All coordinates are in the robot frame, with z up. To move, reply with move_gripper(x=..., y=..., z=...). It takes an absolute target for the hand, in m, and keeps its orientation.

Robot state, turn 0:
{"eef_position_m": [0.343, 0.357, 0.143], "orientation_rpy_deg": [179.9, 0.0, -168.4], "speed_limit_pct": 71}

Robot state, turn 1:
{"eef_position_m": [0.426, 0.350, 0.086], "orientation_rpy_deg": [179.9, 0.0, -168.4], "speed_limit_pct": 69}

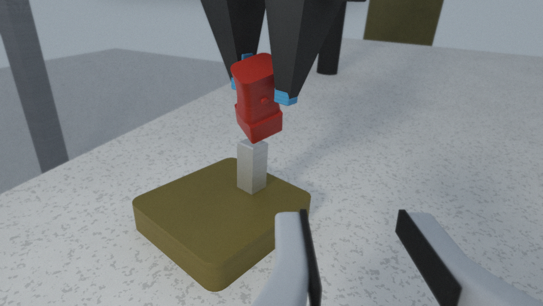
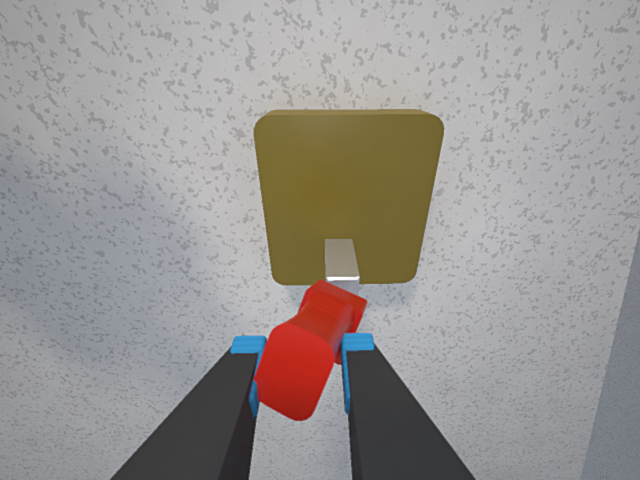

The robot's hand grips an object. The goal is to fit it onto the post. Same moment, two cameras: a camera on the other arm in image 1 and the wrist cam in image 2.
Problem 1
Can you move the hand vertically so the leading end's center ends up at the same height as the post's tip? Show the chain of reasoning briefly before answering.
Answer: Now at [0.426, 0.350, 0.086]
Move by [0.000, 0.000, -0.012]
x: 0.426 + 0.000 = 0.426
y: 0.350 + 0.000 = 0.350
z: 0.086 - 0.012 = 0.074
Answer: move_gripper(x=0.426, y=0.350, z=0.074)
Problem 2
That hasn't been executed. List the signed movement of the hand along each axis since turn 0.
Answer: [0.083, -0.007, -0.057]
